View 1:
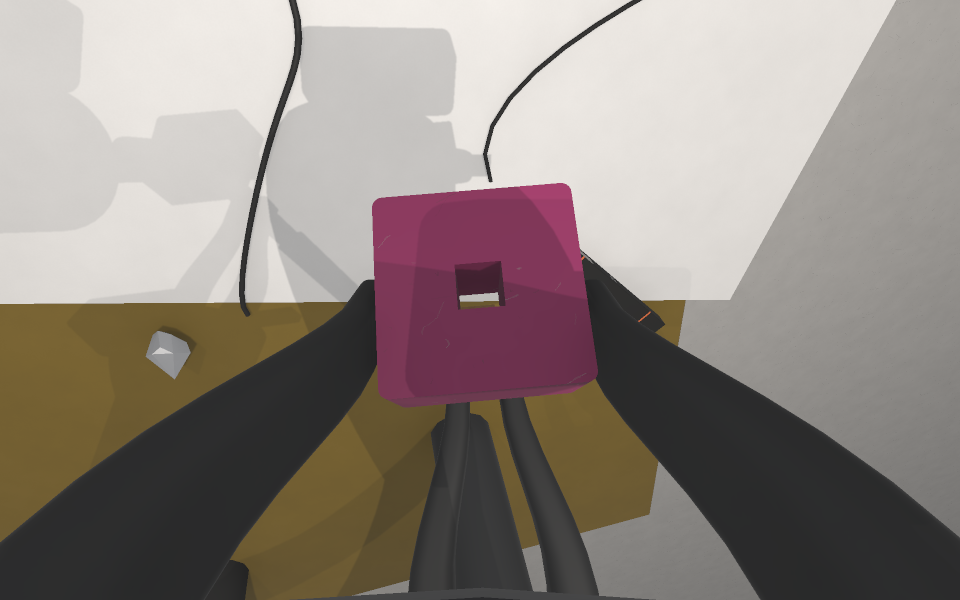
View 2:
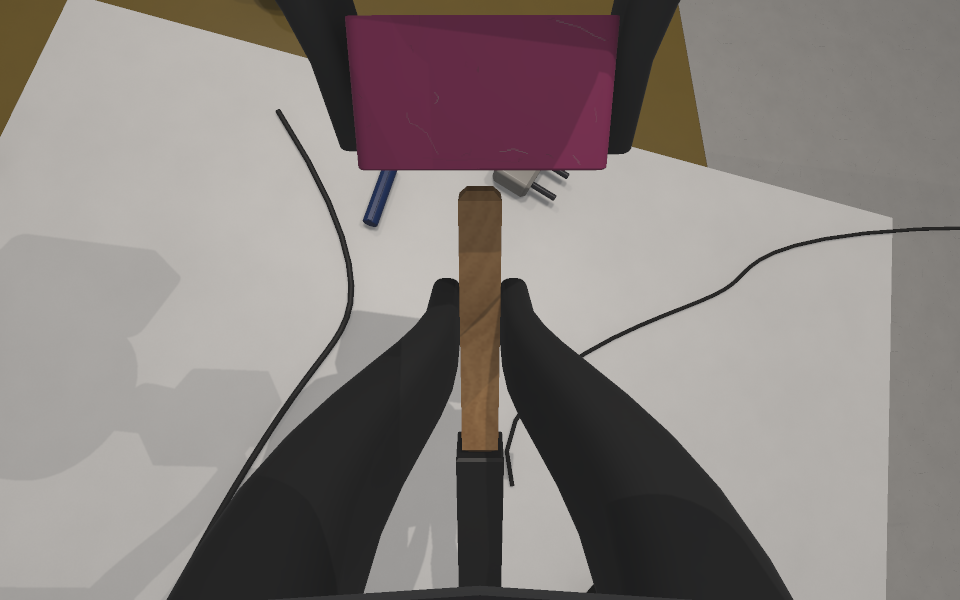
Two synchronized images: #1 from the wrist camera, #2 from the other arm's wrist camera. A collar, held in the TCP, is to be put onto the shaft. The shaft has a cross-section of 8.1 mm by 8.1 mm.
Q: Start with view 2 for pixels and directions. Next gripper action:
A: It's lined up and straight, so slide it straight on.
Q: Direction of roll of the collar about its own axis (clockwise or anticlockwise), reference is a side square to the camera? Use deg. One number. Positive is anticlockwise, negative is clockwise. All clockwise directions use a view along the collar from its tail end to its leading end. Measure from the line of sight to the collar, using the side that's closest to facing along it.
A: 0
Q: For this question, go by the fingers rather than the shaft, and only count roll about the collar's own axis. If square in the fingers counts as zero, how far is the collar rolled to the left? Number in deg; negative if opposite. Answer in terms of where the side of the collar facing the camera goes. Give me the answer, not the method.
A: -5
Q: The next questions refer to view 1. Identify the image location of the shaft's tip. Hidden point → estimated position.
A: [479, 321]
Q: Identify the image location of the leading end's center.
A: [480, 312]
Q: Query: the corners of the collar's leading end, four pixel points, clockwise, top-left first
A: [390, 239], [555, 225], [578, 392], [397, 408]
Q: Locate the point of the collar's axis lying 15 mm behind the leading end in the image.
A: [479, 293]
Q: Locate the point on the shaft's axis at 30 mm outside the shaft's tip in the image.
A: [477, 281]
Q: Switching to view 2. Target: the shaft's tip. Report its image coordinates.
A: [479, 188]
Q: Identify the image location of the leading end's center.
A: [482, 154]
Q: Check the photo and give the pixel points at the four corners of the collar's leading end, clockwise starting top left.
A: [356, 170], [394, 144], [568, 143], [608, 170]
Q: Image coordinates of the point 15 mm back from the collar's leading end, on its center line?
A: [481, 65]
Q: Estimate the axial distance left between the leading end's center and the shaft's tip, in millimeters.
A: 6.1
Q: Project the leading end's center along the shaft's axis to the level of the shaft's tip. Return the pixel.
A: [481, 188]
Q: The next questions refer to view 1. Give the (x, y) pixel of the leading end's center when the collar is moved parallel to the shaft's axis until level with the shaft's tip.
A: [480, 319]
